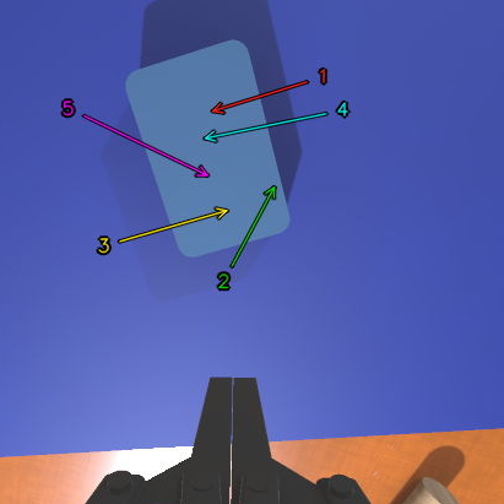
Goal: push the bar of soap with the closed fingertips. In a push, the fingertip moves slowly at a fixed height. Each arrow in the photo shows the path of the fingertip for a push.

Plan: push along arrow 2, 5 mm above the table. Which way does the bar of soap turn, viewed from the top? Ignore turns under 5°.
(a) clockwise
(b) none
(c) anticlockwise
c

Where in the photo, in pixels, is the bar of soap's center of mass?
(212, 155)

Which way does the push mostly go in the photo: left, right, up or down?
up

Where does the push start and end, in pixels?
From (231, 266) to (274, 187)
